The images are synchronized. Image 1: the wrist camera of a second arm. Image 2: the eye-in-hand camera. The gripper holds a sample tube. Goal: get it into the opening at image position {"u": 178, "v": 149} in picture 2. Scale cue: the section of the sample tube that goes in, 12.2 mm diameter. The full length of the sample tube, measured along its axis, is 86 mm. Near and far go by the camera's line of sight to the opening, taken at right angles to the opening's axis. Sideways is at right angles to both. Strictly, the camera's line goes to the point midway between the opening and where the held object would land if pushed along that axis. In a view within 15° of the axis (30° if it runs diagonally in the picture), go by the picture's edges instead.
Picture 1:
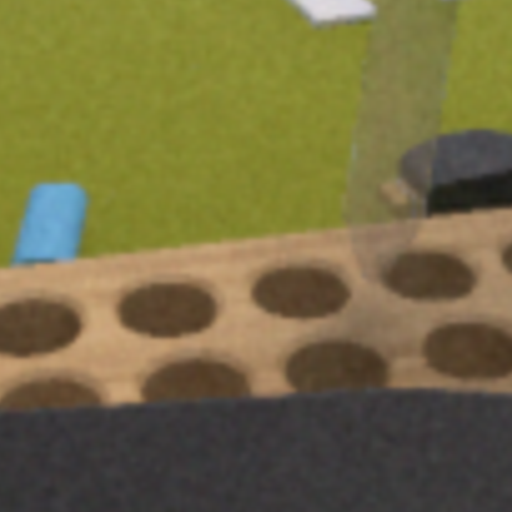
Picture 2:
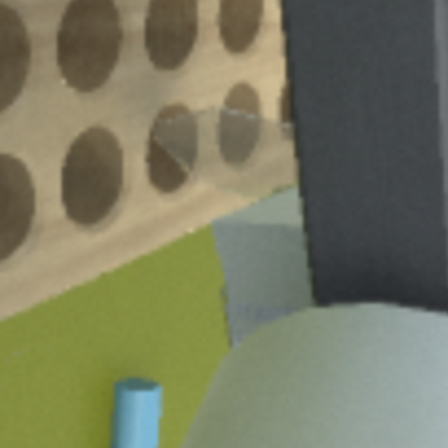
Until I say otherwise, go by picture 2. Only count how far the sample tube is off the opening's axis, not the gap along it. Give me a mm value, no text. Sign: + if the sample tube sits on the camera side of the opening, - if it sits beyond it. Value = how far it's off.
11.0

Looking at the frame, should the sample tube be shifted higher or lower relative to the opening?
Lower

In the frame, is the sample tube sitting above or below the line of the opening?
Above

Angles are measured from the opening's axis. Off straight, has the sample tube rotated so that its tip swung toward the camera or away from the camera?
Away from the camera

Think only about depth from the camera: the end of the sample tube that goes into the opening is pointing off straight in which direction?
Away from the camera

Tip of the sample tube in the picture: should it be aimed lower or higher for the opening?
lower
